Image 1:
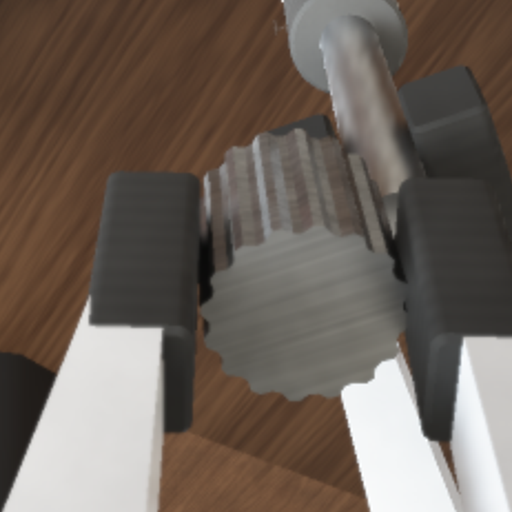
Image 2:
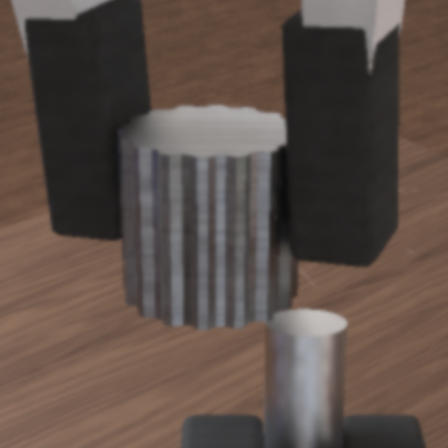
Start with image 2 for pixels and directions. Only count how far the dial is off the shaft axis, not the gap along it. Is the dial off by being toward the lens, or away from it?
Away from the lens, 5.5 mm.
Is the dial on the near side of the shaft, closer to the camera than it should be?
No
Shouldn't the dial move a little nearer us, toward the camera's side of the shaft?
Yes
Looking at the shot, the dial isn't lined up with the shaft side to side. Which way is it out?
Left
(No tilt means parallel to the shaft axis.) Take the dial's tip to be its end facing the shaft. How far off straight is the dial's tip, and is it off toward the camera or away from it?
7°, away from the camera
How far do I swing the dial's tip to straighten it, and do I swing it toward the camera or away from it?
7°, toward the camera
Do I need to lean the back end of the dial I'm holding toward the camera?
No.
